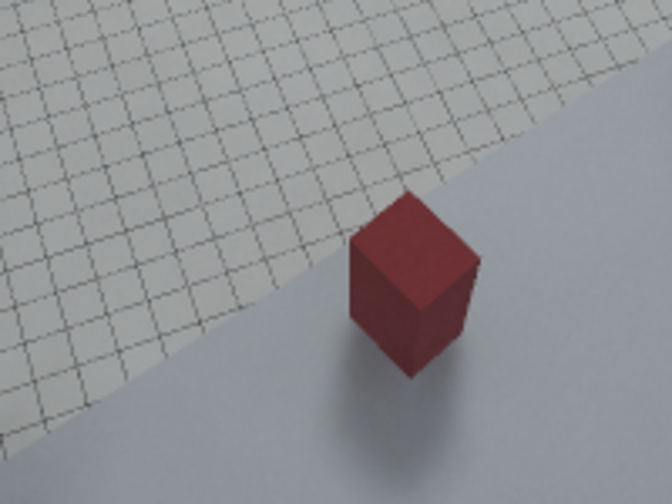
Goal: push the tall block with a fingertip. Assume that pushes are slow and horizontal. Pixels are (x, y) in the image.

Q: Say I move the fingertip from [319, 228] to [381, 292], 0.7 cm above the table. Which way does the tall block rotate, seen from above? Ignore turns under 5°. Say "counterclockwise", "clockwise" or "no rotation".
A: no rotation
